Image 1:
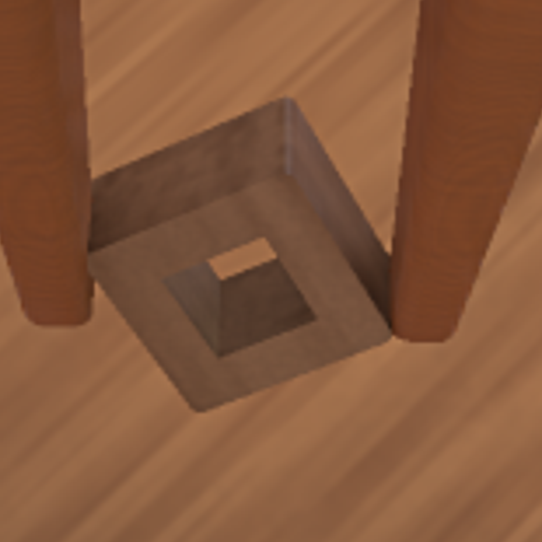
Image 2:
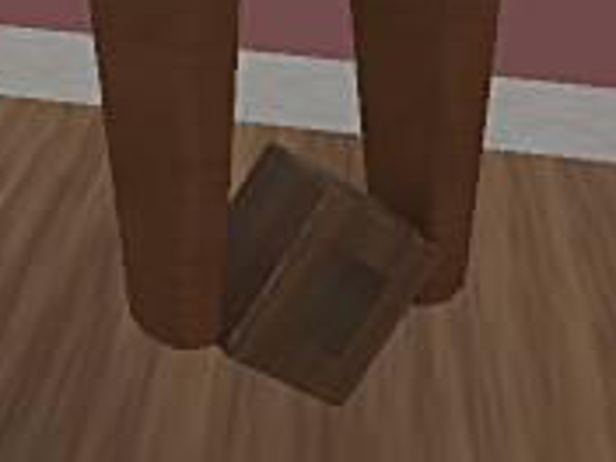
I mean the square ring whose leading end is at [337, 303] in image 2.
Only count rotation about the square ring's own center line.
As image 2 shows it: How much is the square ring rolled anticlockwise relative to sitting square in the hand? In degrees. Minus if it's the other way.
-30

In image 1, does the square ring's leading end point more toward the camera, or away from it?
away
